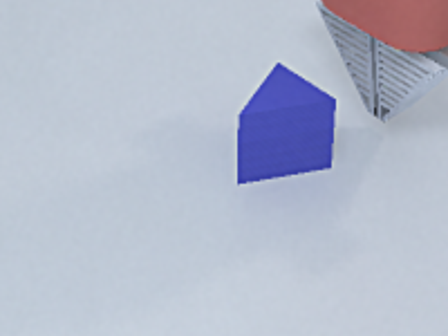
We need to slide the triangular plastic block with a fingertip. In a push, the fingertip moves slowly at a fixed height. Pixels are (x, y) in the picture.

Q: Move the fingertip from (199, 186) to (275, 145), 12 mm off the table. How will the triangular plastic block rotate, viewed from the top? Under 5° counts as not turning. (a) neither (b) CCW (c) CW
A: a
